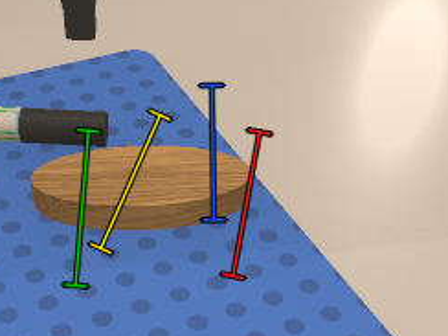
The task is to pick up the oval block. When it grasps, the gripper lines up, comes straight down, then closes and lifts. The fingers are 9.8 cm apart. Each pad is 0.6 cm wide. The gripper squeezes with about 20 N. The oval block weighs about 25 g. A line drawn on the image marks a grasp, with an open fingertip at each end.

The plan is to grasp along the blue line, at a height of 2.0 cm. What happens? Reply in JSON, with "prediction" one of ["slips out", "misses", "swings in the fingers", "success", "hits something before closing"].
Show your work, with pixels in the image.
Open fingertips: (213, 219) and (211, 85)
Way in: clear.
Between the pads: nothing. They close 0.6 cm short of it.
Answer: {"prediction": "misses"}
